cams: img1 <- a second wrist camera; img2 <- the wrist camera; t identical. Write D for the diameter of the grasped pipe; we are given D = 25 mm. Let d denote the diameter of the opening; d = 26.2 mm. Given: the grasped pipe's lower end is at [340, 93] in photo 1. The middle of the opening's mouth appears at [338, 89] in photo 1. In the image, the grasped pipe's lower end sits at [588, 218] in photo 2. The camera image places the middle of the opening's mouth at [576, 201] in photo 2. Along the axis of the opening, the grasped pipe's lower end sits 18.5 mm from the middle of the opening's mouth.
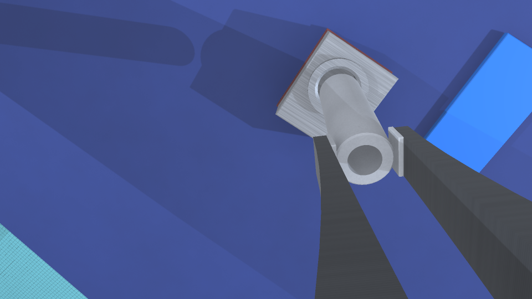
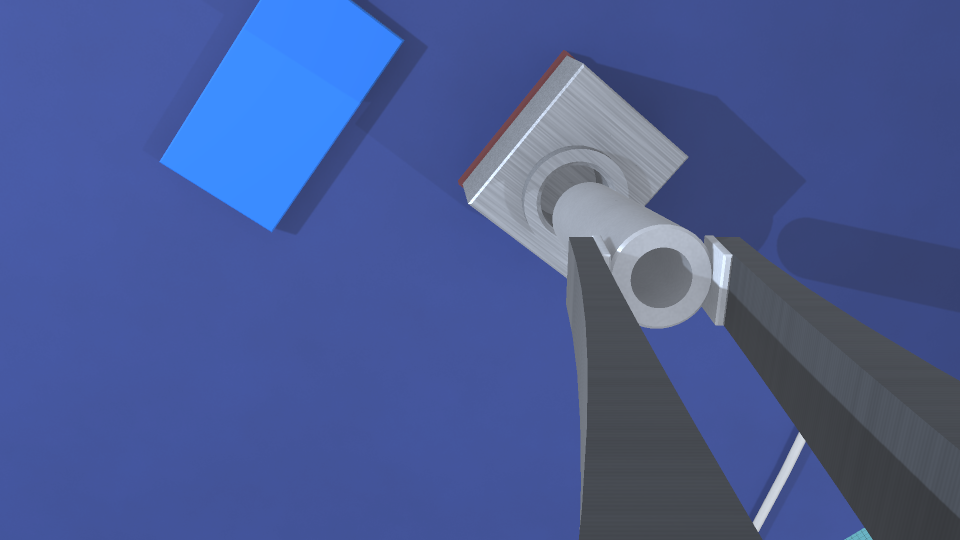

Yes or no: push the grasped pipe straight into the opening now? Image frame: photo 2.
No. Tilt the grasped pipe's rear end 2 degrees right and 9 degrees down in the image, pivoting on its tip. Move the grasped pipe 0.001 m up in the image. Then push it straight in.
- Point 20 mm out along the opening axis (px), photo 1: [340, 95]
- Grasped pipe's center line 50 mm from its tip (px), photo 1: [352, 127]
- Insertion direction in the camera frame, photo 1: [0.10, -0.32, 0.94]
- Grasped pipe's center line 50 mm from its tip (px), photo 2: [624, 248]
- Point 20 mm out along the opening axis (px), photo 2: [589, 218]
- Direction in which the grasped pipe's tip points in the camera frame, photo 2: [-0.06, -0.23, 0.97]
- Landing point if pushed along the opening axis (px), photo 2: [576, 202]
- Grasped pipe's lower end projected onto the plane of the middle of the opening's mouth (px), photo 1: [338, 88]
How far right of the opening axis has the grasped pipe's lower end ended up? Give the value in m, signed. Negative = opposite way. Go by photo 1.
0.000
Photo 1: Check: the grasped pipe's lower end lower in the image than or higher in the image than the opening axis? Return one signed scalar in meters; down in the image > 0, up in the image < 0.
-0.001
